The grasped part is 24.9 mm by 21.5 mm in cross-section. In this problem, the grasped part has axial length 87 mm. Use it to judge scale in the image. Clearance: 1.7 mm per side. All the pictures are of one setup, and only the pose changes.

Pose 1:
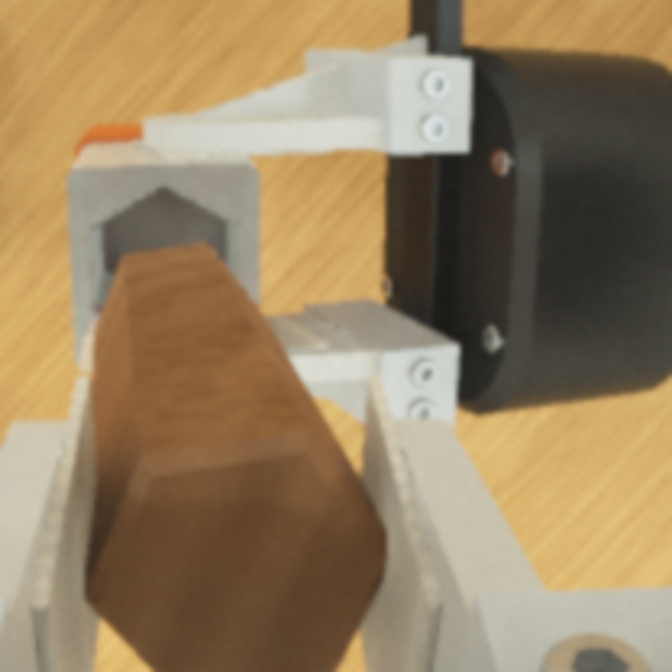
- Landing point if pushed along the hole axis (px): (173, 278)
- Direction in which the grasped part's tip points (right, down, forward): [-0.06, -0.35, 0.93]
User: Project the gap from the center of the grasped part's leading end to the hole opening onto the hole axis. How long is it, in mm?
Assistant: Hard to tell when looking along the axis: roughly 16 to 36 mm. A look from the side would help.

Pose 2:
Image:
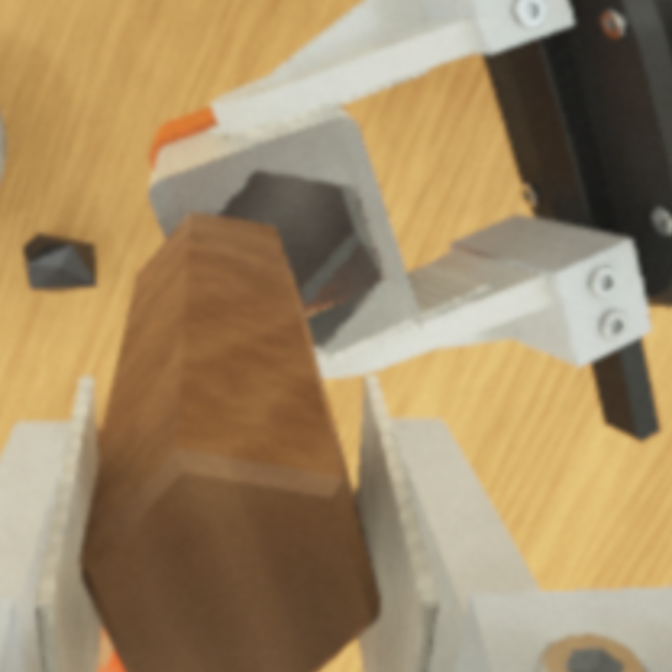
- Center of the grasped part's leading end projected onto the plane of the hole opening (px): (219, 286)
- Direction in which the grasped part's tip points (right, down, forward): [0.03, -0.41, 0.91]
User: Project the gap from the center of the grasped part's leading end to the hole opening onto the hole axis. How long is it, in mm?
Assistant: Hard to tell when looking along the axis: roughly 0 to 10 mm. A look from the side would help.

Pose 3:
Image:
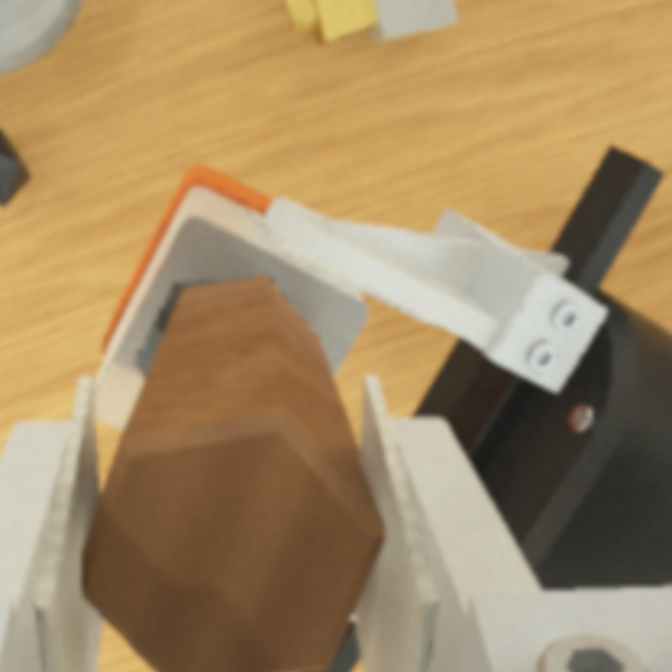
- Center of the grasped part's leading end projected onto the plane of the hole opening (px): (237, 342)
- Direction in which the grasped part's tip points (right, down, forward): [0.07, -0.28, 0.96]
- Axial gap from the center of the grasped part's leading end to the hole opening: 4.6 mm

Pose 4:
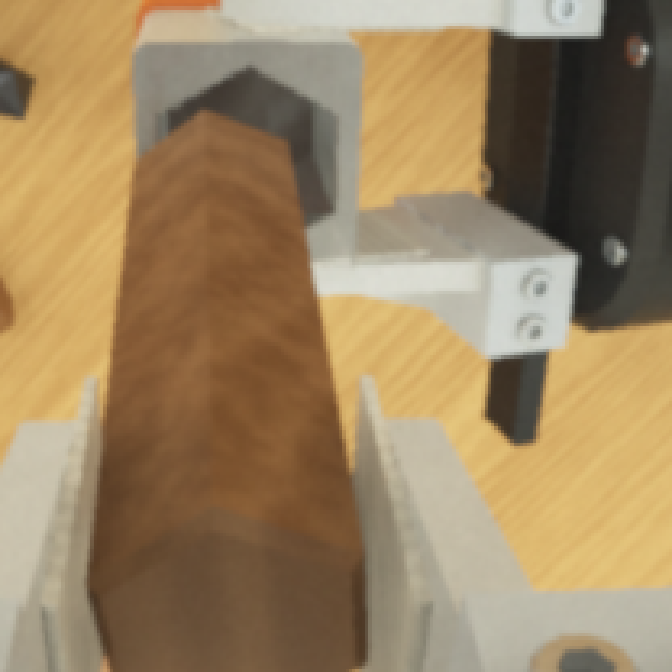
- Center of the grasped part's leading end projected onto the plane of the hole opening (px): (216, 184)
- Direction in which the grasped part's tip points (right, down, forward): [0.02, -0.61, 0.80]
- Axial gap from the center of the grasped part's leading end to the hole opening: 1.4 mm

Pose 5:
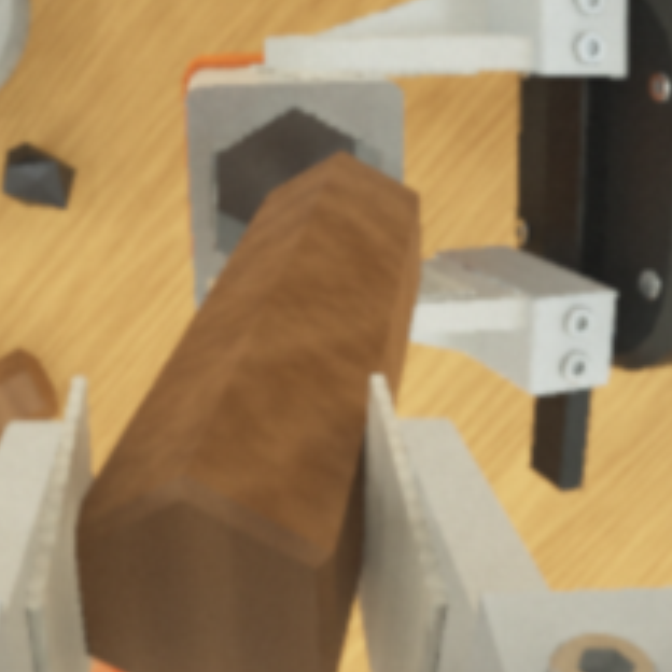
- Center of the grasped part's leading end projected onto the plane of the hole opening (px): (342, 221)
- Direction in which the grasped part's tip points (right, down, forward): [0.27, -0.52, 0.81]
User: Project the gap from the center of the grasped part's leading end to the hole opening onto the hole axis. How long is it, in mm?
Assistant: Hard to tell when looking along the axis: roughly 0 to 17 mm. A look from the side would help.

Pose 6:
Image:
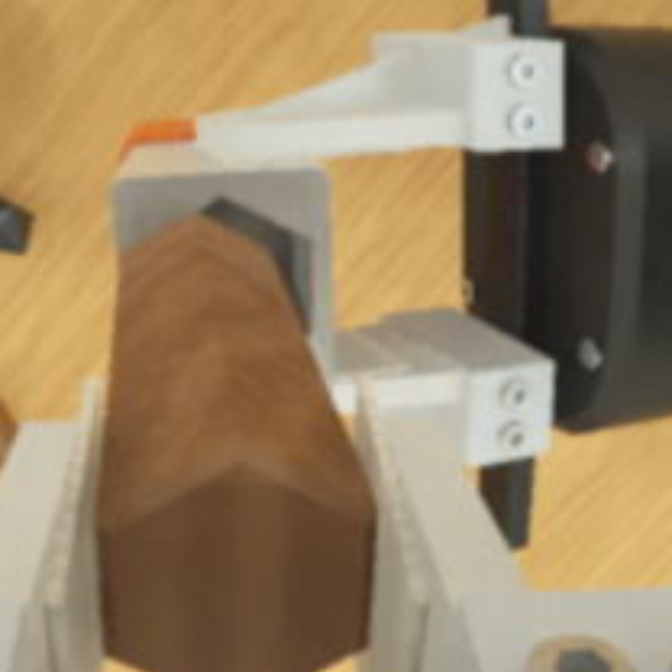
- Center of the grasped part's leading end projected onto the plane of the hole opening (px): (194, 286)
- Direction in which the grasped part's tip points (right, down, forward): [-0.02, -0.41, 0.91]
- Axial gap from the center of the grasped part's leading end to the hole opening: 1.5 mm

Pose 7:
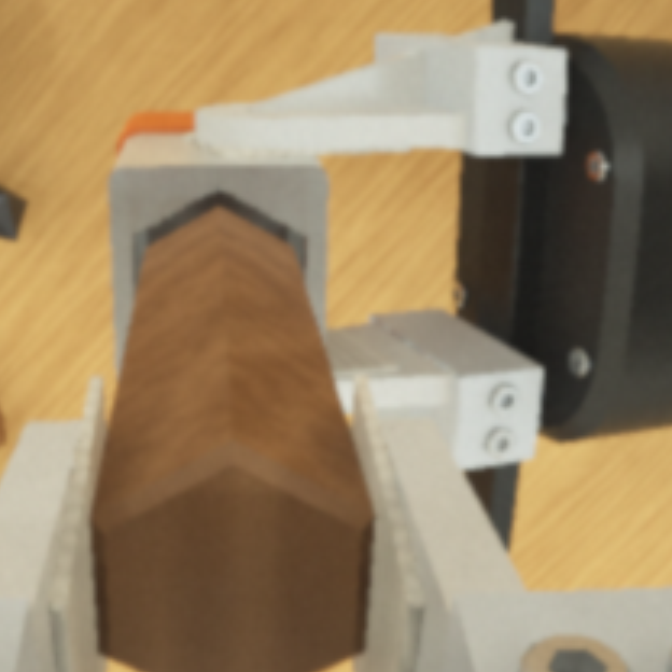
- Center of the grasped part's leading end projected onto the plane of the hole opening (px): (219, 284)
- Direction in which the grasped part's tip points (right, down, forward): [0.03, -0.41, 0.91]
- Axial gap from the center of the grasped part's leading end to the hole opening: 1.3 mm

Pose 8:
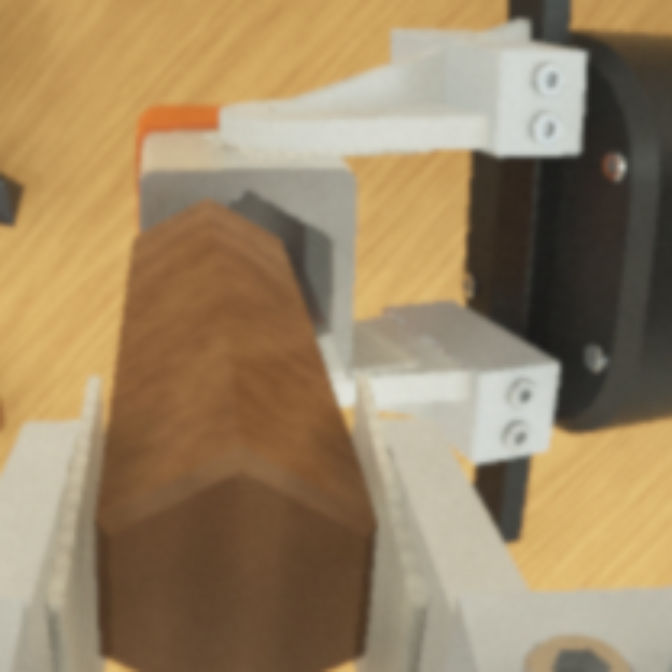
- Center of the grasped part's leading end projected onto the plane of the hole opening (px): (205, 273)
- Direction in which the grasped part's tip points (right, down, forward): [0.00, -0.43, 0.90]
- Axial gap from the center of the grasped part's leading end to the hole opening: 2.0 mm
